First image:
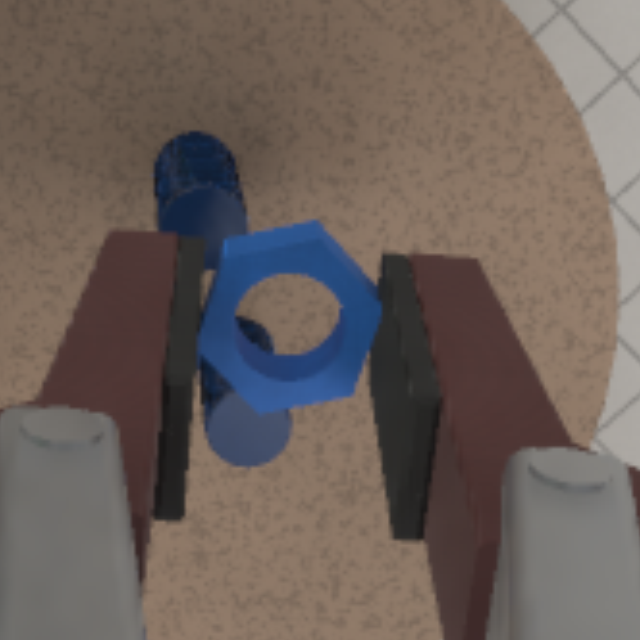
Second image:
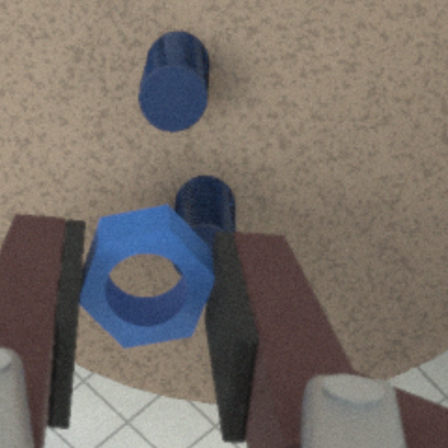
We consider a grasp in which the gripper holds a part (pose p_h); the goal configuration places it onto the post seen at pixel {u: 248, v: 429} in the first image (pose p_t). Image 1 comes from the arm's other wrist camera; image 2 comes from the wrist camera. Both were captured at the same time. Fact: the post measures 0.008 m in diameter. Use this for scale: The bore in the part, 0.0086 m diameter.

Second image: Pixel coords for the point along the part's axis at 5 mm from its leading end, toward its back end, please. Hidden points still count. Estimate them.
(146, 282)
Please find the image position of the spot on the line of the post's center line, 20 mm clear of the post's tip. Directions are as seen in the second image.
(166, 151)
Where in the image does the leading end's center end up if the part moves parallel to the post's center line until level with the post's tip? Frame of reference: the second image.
(150, 229)
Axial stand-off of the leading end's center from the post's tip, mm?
10.5 mm
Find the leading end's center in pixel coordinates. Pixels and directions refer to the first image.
(286, 304)
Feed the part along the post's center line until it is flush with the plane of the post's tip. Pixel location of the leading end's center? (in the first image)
(276, 262)
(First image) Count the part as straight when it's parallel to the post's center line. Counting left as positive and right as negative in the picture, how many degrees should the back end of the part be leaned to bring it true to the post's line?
-2.7°
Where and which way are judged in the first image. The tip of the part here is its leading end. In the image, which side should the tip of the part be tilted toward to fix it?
Left
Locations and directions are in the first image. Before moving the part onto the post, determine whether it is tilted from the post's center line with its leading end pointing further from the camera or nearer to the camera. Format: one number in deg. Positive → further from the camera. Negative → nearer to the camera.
4.8
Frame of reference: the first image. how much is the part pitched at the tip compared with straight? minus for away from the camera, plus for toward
-4.8°
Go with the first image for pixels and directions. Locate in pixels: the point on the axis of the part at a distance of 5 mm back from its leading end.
(288, 321)
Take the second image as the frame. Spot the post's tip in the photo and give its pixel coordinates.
(172, 99)
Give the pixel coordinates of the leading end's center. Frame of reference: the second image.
(145, 262)
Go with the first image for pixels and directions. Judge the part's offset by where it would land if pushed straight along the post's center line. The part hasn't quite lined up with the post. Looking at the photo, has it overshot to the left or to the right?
It has overshot to the right.
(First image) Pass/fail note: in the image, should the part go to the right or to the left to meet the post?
To the left
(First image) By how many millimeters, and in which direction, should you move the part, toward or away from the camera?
14.8 mm away from the camera
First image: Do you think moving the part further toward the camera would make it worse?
Yes
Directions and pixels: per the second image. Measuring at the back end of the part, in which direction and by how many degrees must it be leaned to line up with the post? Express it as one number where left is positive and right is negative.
+4.0°
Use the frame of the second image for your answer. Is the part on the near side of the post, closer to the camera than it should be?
No
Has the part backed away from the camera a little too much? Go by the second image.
Yes
